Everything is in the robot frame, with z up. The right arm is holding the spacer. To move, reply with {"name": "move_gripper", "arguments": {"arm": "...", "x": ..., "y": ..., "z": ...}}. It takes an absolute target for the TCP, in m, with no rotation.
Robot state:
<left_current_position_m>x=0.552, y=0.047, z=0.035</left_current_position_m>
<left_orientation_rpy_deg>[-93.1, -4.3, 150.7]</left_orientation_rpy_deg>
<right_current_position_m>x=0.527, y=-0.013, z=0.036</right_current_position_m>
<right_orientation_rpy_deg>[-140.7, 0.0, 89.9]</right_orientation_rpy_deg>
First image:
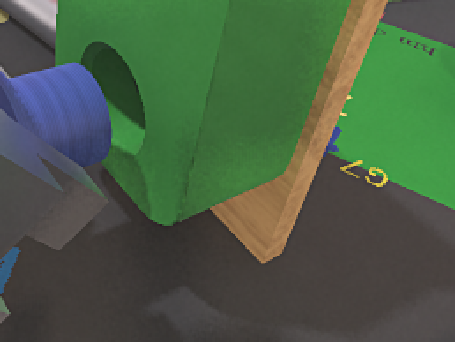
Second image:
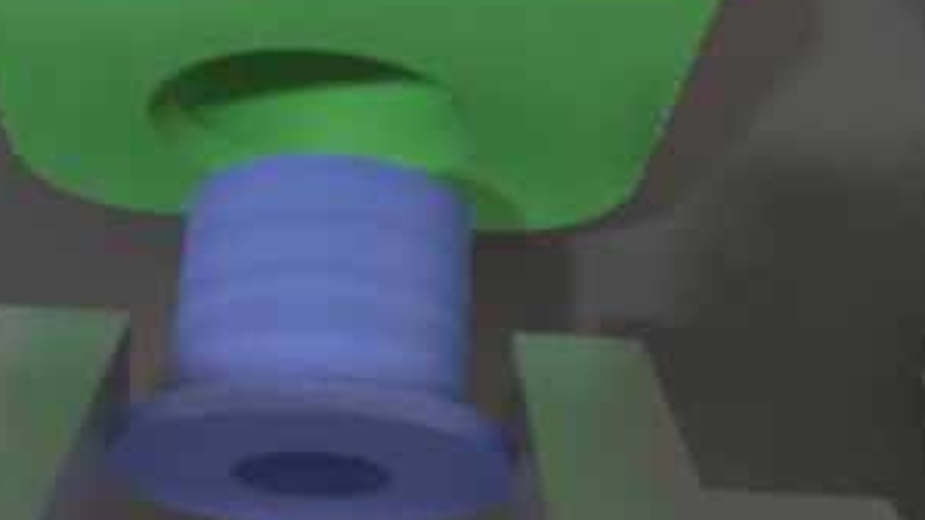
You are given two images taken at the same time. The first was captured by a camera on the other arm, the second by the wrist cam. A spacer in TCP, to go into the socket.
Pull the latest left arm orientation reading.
[-93.1, -4.3, 150.7]
